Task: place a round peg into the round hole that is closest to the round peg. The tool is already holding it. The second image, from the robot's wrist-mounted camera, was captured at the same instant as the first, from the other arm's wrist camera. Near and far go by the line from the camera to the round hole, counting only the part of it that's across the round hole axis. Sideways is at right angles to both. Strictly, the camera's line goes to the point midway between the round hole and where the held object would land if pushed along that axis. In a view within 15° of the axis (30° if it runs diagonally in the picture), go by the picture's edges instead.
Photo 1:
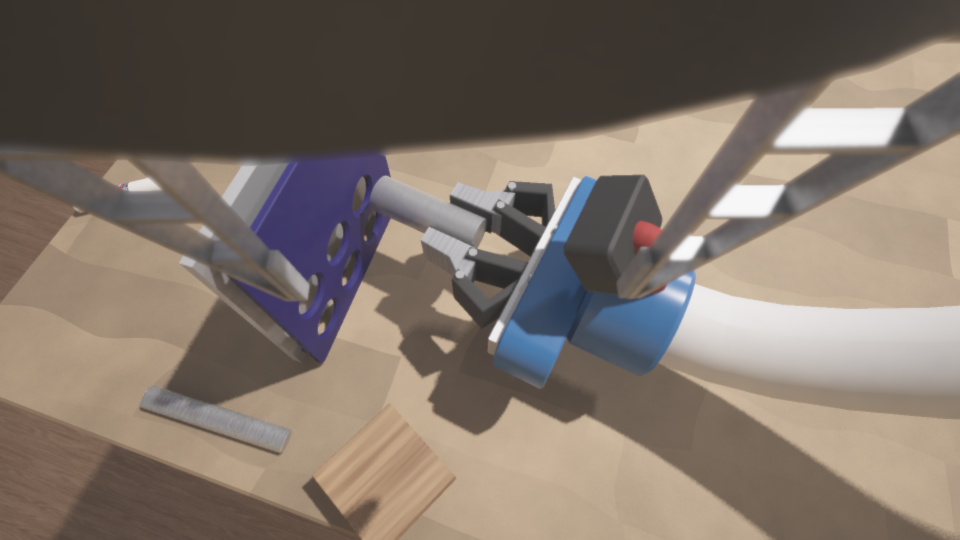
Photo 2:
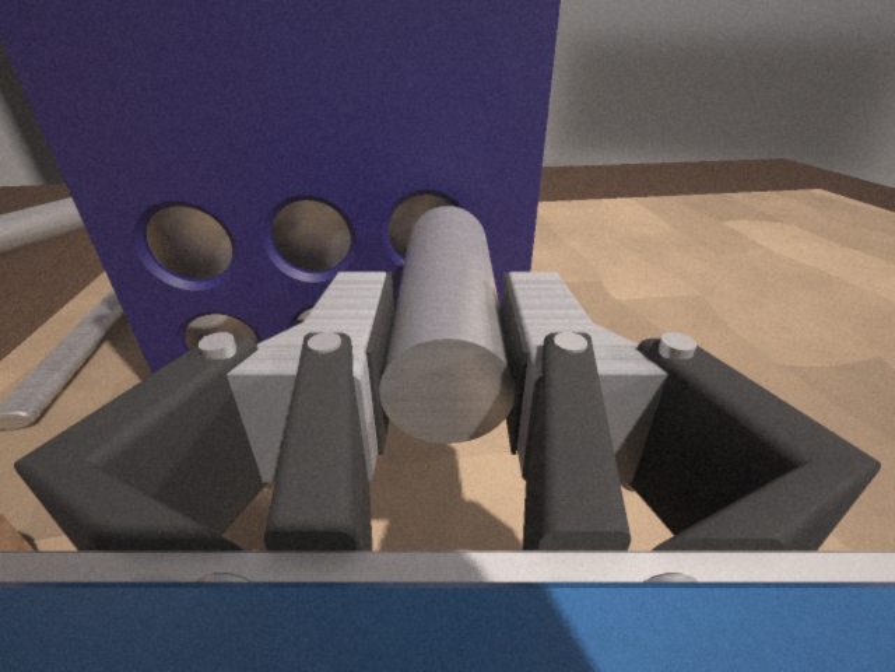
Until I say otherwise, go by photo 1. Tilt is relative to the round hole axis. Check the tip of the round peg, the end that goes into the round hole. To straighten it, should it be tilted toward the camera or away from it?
Toward the camera

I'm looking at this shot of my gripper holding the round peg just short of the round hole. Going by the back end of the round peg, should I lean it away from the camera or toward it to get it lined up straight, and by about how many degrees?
Away from the camera, 5°

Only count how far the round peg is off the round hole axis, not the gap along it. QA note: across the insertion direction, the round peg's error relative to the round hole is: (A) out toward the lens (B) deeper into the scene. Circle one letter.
B

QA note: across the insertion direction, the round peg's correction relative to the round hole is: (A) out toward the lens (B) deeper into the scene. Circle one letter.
A

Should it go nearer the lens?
Yes

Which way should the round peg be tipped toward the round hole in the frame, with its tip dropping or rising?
dropping

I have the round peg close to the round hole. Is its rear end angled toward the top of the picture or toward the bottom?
Bottom

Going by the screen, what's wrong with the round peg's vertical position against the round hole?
It's high

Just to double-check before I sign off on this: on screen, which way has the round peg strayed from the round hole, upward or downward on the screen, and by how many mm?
Upward, 4 mm

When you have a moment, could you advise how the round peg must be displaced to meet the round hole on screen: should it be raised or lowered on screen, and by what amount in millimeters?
Lowered, 4 mm
